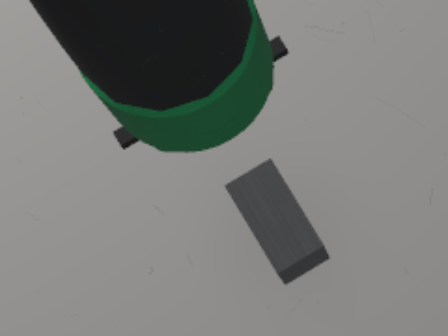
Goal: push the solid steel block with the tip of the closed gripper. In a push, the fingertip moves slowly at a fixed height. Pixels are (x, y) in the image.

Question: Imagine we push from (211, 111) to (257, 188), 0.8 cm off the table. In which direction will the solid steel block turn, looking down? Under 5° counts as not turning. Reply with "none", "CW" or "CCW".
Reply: none

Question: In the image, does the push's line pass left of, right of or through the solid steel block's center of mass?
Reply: Through it

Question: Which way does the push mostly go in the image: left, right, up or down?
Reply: down
